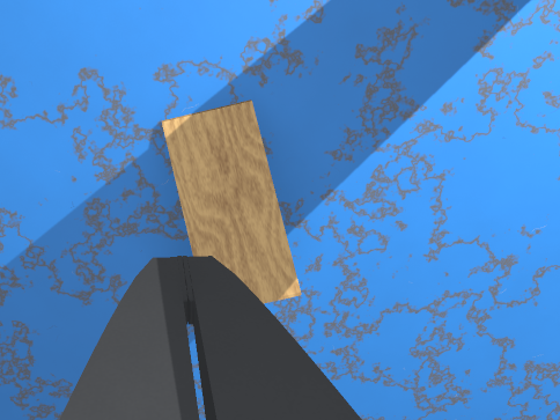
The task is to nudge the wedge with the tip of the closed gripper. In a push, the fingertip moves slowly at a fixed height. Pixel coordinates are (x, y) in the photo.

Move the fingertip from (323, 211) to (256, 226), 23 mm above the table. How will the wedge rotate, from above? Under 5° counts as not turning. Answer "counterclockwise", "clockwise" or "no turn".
no turn
